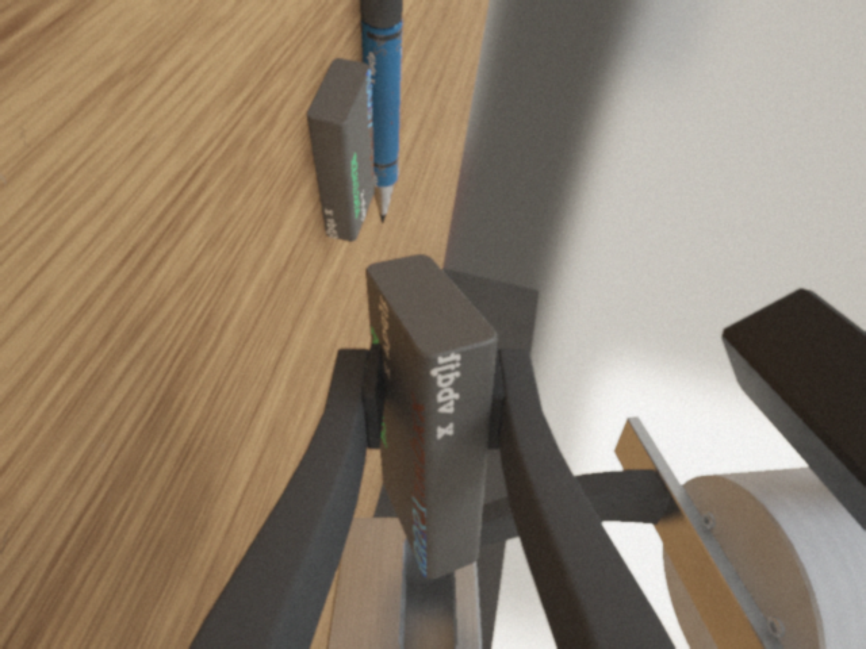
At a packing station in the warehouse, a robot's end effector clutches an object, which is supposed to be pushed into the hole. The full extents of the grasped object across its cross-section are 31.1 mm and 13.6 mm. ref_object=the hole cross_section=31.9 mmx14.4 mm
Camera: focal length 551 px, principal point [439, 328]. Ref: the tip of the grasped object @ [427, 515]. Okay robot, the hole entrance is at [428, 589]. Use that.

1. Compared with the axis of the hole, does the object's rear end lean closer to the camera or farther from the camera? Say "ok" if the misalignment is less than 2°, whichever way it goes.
ok

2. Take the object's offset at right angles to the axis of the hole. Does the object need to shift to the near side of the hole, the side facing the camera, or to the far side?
near

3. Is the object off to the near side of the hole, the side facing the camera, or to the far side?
far

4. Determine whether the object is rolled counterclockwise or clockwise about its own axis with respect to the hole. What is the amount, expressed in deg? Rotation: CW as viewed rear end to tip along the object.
23° counterclockwise

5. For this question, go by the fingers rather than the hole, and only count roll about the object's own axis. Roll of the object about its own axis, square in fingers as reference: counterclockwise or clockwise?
Counterclockwise

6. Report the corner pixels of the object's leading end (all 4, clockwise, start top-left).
[381, 477], [427, 461], [479, 559], [427, 581]

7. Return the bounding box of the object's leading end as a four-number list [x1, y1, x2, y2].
[381, 461, 479, 581]

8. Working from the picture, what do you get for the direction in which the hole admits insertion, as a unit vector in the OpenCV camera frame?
[-0.01, 0.81, 0.59]

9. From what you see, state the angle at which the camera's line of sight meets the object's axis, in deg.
35

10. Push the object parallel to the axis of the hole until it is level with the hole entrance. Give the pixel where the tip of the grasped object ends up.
[427, 576]

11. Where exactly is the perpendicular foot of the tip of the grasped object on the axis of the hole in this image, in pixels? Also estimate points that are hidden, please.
[428, 528]

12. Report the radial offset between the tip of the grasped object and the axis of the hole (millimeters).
3

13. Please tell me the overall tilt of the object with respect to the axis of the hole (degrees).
0
